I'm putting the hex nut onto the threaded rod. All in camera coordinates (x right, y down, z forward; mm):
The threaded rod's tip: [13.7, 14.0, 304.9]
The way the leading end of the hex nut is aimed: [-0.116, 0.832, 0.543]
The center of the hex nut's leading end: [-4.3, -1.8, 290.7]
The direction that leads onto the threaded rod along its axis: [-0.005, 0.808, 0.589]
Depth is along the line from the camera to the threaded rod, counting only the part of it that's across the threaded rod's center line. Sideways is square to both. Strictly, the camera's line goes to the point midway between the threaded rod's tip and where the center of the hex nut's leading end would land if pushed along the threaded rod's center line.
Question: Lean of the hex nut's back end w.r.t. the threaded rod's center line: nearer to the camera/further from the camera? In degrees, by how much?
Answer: further, 3.1°
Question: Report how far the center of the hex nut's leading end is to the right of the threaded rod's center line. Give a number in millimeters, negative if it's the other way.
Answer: -18.1
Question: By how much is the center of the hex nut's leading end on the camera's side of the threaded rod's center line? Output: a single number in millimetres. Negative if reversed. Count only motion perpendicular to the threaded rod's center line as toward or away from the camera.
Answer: 2.6
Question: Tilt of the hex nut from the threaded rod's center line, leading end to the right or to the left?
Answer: left
